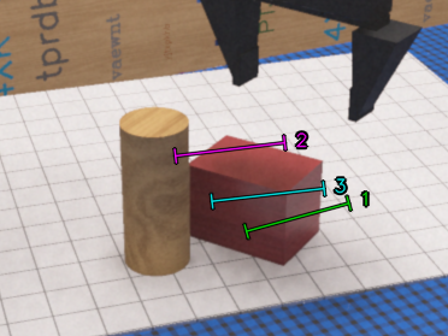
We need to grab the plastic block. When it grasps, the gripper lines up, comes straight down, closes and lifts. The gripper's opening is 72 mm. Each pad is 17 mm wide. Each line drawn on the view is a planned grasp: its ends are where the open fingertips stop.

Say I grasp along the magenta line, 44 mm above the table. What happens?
It slips out as the fingers close.
